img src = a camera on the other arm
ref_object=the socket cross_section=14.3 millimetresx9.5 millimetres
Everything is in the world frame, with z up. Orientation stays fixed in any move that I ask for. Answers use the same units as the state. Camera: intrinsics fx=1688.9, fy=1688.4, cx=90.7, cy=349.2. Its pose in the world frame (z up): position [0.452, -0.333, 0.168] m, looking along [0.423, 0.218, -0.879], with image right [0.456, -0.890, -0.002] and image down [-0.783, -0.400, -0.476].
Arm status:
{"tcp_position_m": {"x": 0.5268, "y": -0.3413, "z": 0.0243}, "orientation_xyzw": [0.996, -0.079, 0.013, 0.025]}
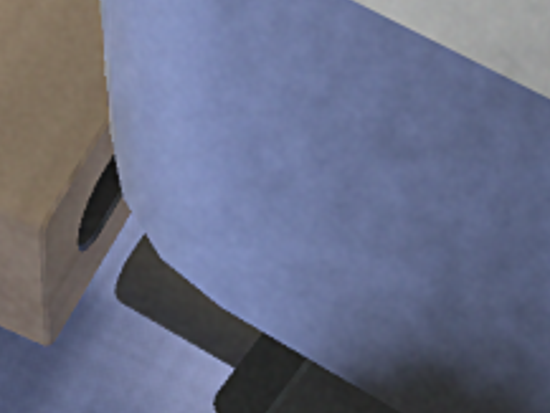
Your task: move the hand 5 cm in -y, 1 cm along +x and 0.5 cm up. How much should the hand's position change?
{"x": 0.0100, "y": -0.0500, "z": 0.0050}
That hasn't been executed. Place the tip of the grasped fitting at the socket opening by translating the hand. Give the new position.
{"x": 0.5307, "y": -0.3355, "z": 0.0260}
